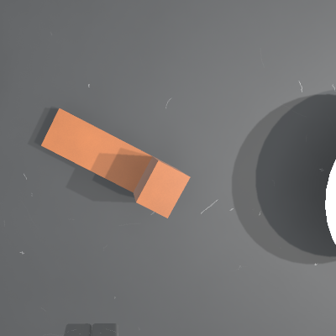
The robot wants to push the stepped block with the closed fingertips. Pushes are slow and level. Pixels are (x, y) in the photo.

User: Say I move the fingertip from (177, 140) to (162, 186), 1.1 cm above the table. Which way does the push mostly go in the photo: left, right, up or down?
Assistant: down

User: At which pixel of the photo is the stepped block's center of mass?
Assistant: (130, 168)

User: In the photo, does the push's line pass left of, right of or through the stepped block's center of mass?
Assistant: Right of it

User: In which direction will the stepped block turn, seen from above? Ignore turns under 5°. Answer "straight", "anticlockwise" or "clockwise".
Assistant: clockwise
